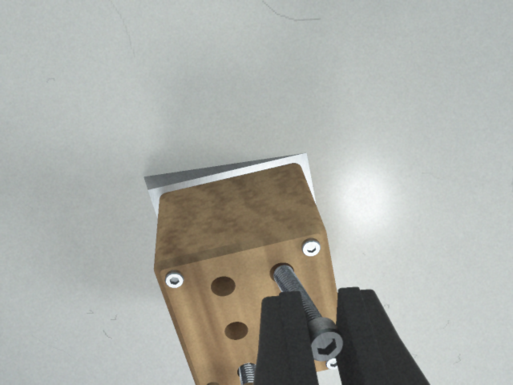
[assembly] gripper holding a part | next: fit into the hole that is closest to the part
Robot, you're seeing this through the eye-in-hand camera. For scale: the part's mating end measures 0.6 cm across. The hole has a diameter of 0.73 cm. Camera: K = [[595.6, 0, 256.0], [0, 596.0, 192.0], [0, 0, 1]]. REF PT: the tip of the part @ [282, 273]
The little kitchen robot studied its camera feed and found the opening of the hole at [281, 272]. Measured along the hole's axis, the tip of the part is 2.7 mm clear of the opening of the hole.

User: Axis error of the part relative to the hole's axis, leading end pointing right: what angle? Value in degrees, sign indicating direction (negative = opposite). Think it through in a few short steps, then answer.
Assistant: Leading end at [282, 273]
30 mm back along its center line: [318, 333]
If it were straight, that would be at [300, 346]
The difference has a component of 20.8 px right
At about 4.08 px/mm, that's 20.8 / 4.08 = 5.1 mm
Its back end leans asin(5.1 / 30) = 10° that way, so its leading end points left
Final answer: -10
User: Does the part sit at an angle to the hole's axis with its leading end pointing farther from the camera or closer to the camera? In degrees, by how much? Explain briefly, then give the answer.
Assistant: Leading end at [282, 273]
30 mm back along its center line: [318, 333]
If it were straight, that would be at [300, 346]
The difference has a component of 7.0 px closer to the camera
At about 3.05 px/mm, that's 7.0 / 3.05 = 2.3 mm
Its back end leans asin(2.3 / 30) = 4° that way, so its leading end points farther from the camera
Final answer: Farther, 4°
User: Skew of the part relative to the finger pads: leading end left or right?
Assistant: Left
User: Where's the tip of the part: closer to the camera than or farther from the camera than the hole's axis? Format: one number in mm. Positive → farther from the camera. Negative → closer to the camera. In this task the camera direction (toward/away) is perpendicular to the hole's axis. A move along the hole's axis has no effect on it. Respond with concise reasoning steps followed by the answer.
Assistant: Leading end at [282, 273], hole at [281, 272]
Gap along the axis ≈ 2.7 mm
Pushed straight in, it lands at [281, 267]
Its miss has a component of 4.7 px closer to the camera
Scale that way ≈ 2.74 px/mm
Offset = 4.7 / 2.74 = 1.7 mm
Final answer: -1.7
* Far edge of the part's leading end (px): [284, 281]
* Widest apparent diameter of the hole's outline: 25 px
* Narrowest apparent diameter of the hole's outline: 20 px
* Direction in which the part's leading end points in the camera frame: [-0.25, -0.36, 0.90]
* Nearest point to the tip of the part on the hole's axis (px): [283, 278]
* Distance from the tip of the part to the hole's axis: 1.7 mm
